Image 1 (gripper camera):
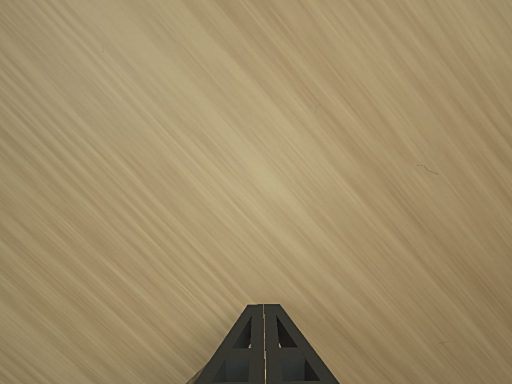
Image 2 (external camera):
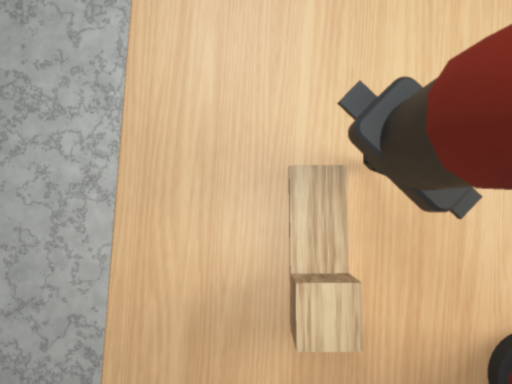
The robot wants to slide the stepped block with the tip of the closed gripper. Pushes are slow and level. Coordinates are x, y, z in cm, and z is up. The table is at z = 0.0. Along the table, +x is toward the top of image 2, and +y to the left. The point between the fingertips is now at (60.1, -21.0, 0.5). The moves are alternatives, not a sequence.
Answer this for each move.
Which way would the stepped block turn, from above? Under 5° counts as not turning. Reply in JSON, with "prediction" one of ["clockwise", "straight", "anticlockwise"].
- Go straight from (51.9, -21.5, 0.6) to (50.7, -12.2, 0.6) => {"prediction": "anticlockwise"}
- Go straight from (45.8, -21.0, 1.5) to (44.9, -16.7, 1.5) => {"prediction": "clockwise"}
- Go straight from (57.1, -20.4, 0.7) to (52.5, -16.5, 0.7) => {"prediction": "anticlockwise"}
